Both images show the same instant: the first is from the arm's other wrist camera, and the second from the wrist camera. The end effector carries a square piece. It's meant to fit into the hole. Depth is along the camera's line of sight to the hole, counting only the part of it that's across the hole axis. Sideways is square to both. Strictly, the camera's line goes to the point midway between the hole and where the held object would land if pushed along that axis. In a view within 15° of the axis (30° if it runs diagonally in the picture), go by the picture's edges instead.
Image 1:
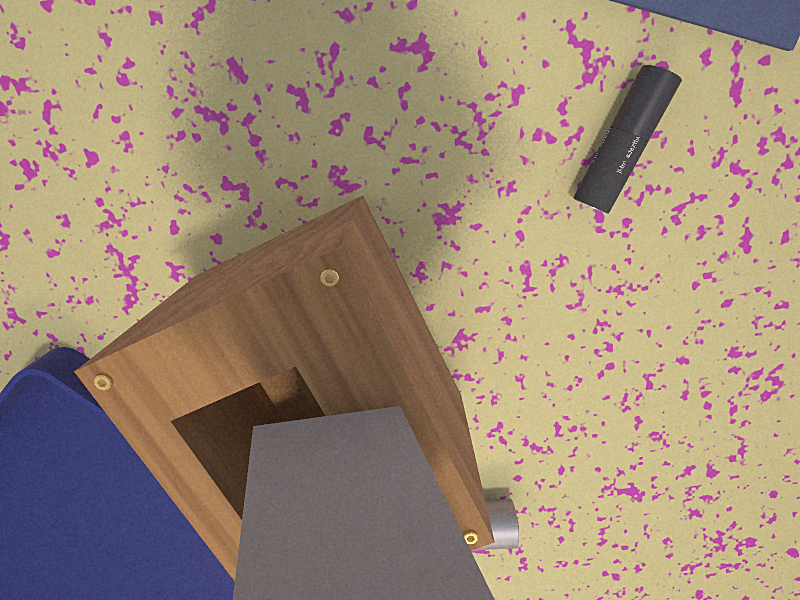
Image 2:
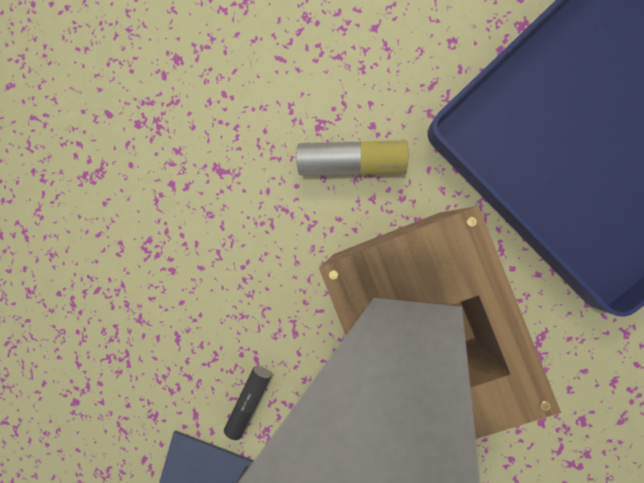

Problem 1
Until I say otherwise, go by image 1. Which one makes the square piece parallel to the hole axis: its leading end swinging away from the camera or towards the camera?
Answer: Towards
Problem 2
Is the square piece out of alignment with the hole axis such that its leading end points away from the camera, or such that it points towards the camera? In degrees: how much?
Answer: Away, 9 degrees
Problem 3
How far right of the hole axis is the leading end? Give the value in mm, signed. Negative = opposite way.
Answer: 18.5
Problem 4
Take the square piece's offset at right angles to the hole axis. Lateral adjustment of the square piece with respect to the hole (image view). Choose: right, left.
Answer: Left
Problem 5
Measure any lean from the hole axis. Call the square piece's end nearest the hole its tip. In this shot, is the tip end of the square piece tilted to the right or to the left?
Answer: It's tilted to the left.
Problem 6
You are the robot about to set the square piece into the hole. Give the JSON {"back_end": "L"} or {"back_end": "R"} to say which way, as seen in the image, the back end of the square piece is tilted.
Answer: {"back_end": "R"}
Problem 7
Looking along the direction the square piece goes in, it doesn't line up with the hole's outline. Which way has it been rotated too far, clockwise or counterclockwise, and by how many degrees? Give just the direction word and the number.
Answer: clockwise 24
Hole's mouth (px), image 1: (268, 449)
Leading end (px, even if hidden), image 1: (333, 477)
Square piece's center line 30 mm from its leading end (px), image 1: (347, 562)
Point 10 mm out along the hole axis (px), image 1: (259, 474)
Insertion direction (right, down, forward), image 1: [0.00, -0.33, 0.94]
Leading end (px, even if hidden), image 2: (414, 341)
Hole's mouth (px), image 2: (453, 348)
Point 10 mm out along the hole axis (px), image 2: (459, 357)
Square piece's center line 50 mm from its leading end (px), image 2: (399, 404)
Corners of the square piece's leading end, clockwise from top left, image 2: (377, 299), (458, 308), (454, 385), (375, 372)
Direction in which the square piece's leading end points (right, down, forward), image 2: [0.33, -0.12, 0.94]
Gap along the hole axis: 6.6 mm
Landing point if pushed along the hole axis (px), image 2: (412, 337)
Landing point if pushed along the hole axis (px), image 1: (336, 460)
